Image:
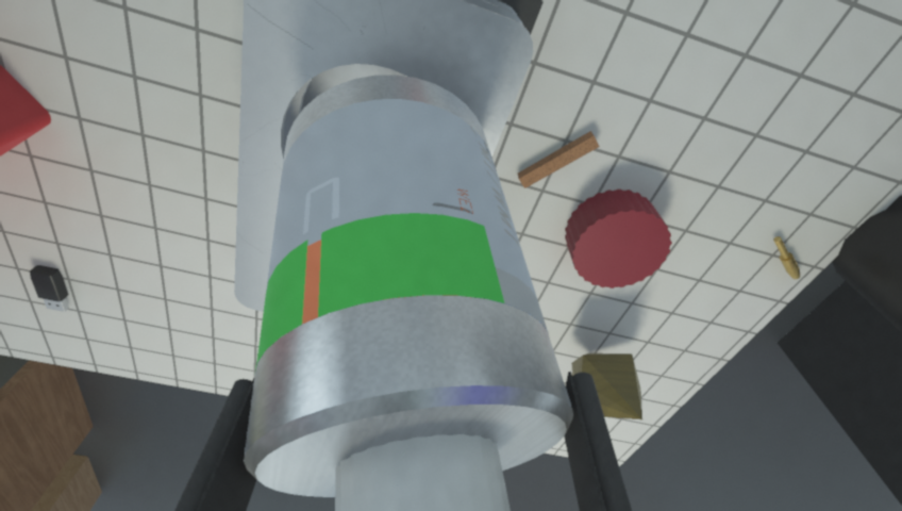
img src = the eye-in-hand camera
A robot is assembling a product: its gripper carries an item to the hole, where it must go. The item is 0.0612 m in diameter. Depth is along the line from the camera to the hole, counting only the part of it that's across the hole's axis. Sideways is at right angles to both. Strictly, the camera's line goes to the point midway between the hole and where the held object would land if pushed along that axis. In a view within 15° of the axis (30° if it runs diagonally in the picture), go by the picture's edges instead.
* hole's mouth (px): (370, 158)
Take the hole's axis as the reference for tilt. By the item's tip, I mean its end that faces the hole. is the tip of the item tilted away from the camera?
no
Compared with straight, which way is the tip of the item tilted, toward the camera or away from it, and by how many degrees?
Toward the camera, 10.5°
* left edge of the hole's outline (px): (282, 123)
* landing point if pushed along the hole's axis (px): (397, 141)
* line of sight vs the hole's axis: 26.5°
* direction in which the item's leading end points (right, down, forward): [-0.15, -0.78, 0.61]
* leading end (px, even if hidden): (389, 164)
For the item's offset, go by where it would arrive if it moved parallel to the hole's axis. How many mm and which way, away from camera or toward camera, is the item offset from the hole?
9.8 mm toward the camera.
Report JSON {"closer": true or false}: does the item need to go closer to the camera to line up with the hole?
{"closer": false}
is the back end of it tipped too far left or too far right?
right
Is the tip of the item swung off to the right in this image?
No.
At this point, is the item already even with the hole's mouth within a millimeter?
no
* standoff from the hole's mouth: 18.6 mm
